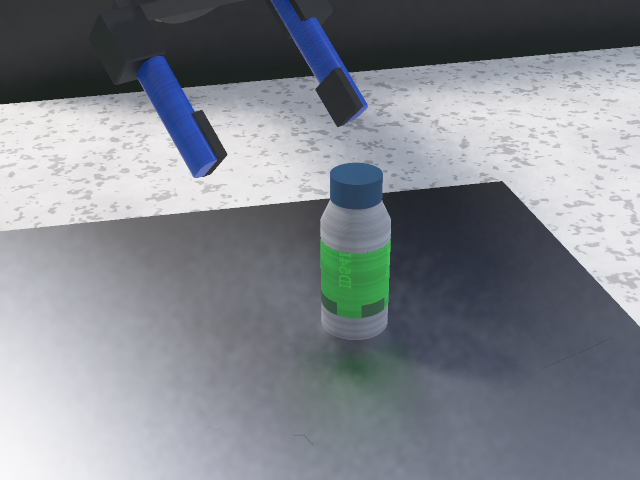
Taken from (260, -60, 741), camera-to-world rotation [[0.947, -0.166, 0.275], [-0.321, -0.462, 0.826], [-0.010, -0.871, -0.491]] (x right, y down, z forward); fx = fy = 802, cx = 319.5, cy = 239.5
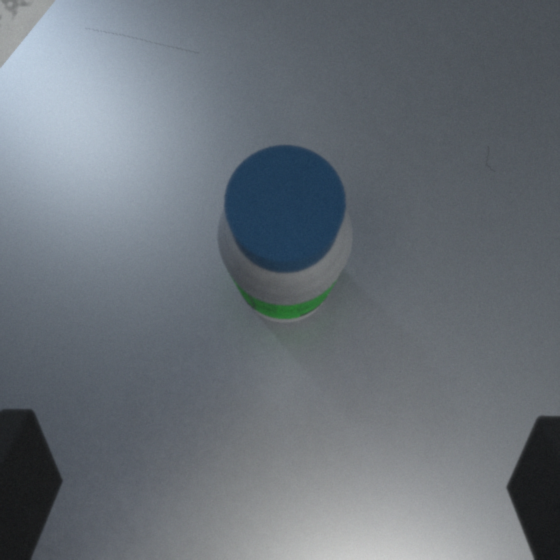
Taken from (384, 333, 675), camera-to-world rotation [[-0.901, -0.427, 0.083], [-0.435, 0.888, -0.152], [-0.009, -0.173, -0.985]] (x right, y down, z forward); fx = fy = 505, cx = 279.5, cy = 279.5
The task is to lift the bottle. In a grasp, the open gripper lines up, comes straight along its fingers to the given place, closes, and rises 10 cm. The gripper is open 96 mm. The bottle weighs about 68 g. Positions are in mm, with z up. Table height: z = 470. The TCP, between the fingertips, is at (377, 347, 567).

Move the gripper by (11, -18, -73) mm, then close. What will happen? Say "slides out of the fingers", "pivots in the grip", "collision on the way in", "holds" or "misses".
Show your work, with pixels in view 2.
Open fingertips: (143, 353) and (414, 357)
Their height above the table: 24 mm
Way in: clear.
Between the pads: nothing. They close 9 mm short of it.
Answer: misses

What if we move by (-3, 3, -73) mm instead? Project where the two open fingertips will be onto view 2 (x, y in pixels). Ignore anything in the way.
(151, 426) and (429, 430)

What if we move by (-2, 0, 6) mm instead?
(42, 455) and (542, 462)

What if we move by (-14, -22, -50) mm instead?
(200, 377) and (513, 380)
